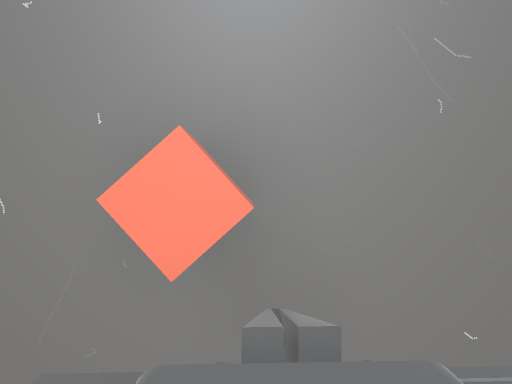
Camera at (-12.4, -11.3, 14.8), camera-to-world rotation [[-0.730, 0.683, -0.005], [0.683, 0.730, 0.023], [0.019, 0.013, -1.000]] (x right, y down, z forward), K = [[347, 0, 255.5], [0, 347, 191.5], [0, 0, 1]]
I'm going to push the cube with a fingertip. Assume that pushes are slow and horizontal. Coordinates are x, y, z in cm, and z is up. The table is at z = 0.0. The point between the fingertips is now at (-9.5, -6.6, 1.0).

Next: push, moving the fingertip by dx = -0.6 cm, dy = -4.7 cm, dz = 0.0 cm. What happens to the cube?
It slides along with almost no turn.

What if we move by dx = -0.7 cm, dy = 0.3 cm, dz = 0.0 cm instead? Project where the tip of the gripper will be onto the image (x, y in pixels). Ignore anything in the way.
(292, 315)

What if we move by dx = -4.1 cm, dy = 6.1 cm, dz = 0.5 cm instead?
(459, 367)
